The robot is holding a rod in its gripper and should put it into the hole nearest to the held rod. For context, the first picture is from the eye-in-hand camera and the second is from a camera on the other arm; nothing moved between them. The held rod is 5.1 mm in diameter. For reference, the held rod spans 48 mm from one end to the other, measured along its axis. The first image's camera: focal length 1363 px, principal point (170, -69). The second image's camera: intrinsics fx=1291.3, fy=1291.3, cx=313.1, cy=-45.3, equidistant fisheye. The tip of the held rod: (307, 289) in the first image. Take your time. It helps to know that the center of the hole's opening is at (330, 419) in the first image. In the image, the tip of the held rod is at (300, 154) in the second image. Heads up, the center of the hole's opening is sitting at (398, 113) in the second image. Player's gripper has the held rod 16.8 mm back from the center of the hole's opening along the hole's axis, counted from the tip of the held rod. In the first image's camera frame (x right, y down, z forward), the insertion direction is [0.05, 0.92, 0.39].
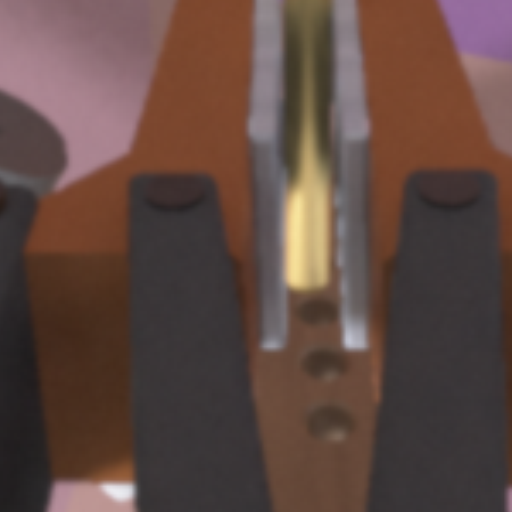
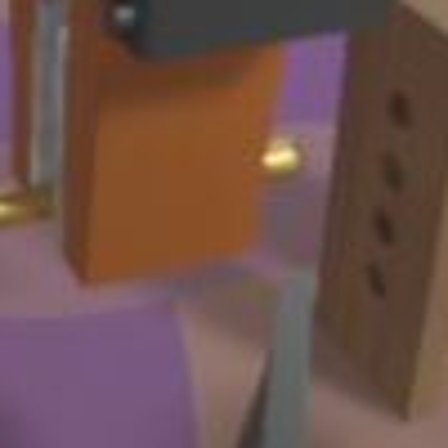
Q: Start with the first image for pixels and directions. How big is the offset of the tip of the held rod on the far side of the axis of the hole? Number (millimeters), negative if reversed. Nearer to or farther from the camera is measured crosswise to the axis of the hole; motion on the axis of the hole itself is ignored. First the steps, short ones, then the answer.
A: The first image: tip at (307, 289), hole at (330, 419)
The second image: tip at (300, 154), hole at (398, 113)
Let g be the gap along the axis, d the offset away from the first image's camera, and s the offset to the right in the first image
s ≈ -2.4 mm
In the first image it looks 13.4 mm out along the axis: 0.73 g + 0.68 d + 0.01 s = 13.4
In the second image it looks 2.8 mm across the axis (down is positive): 0.8 d - 0.6 s = 2.8
Solving: g = 16.8 mm, d = 1.7 mm
=> 1.7

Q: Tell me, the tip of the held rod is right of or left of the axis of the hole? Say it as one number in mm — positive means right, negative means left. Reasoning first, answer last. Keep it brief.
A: Tip at (307, 289), hole at (330, 419)
Gap along the axis ≈ 16.8 mm
Pushed straight in, it lands at (308, 408)
Its miss has a component of 21.3 px left
Scale that way ≈ 8.82 px/mm
Offset = 21.3 / 8.82 = 2.4 mm
=> -2.4

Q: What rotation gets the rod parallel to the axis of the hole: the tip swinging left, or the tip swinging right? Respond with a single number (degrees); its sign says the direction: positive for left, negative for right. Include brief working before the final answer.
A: Tip at (307, 289)
30 mm back along its center line: (308, 47)
If it were straight, that would be at (303, 47)
The difference has a component of 4.3 px right
At about 9.91 px/mm, that's 4.3 / 9.91 = 0.4 mm
Its tail end leans asin(0.4 / 30) = 1° that way, so its tip points left
=> -1
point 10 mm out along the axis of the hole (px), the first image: (329, 349)
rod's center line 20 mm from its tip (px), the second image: (160, 181)
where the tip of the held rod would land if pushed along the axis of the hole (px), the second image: (405, 132)
